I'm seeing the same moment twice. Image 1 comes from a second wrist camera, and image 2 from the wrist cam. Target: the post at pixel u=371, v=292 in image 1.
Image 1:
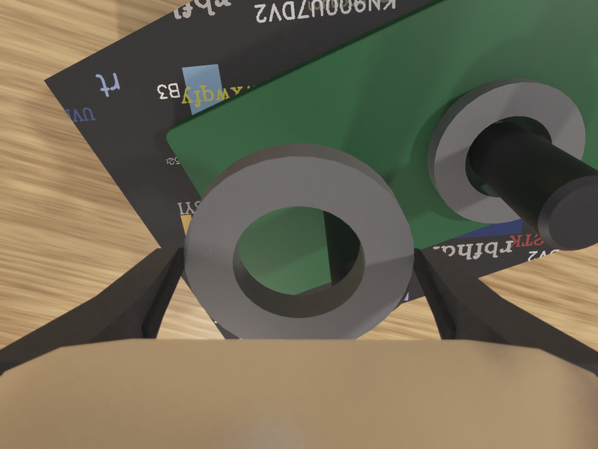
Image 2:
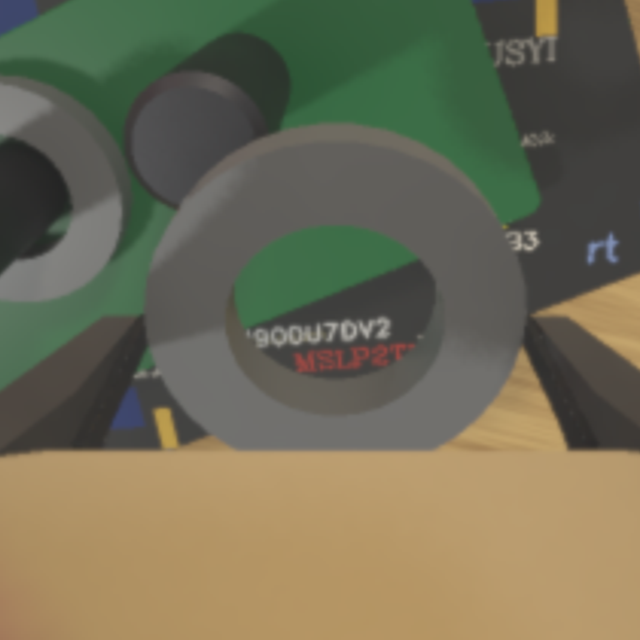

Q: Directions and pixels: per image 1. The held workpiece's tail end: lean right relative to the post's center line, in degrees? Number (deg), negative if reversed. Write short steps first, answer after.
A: Leading end at (298, 245)
10 mm back along its center line: (298, 266)
If it were straight, that would be at (298, 266)
The difference has a component of 0.1 px right
At about 4.0 px/mm, that's 0.1 / 4.0 = 0.0 mm
Its tail end leans asin(0.0 / 10) = 0° that way
=> 0
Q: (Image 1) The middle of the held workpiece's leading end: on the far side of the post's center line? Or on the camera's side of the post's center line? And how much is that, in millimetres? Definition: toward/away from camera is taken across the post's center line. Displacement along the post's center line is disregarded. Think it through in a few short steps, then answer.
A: Image 1: leading end at (298, 245), post at (371, 292)
Image 2: leading end at (335, 295), post at (194, 149)
Let g be the gap along the axis, d the offset away from image 1's camera, and s the offset to the right in image 1
s ≈ -18.8 mm
In image 1 it looks -16.2 mm out along the axis: 0.62 g + 0.78 d + 0.09 s = -16.2
In image 2 it looks 6.2 mm out along the axis: 0.33 g - 0.64 d + 0.69 s = 6.2
Solving: g = 8.7 mm, d = -25.5 mm
=> camera's side, 25.5 mm
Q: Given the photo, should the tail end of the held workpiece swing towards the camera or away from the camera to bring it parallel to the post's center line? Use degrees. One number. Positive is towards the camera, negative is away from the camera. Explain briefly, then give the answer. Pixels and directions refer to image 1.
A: Leading end at (298, 245)
10 mm back along its center line: (298, 266)
If it were straight, that would be at (298, 266)
The difference has a component of 0.3 px towards the camera
At about 3.37 px/mm, that's 0.3 / 3.37 = 0.1 mm
Its tail end leans asin(0.1 / 10) = 1° that way, so its leading end points away from the camera
=> -1
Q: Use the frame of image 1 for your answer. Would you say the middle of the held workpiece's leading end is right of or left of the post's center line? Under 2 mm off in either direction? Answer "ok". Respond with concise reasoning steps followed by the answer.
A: Leading end at (298, 245), post at (371, 292)
Gap along the axis ≈ 8.5 mm
Pushed straight on, it lands at (298, 230)
Its miss has a component of 63.0 px left
Scale that way ≈ 3.34 px/mm
Offset = 63.0 / 3.34 = 18.9 mm
=> left
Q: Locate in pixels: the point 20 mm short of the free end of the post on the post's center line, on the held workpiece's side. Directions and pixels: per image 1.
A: (382, 337)
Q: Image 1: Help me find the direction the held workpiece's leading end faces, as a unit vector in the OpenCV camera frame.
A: [0.00, -0.46, 0.89]
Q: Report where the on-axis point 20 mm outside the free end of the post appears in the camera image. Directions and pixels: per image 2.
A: (166, 189)
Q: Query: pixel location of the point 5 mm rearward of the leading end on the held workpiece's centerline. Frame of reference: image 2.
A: (335, 310)
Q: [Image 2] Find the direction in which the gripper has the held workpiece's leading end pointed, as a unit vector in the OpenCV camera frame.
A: [0.00, -0.40, 0.91]
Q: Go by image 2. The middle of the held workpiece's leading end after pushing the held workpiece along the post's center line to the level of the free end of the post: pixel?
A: (335, 272)
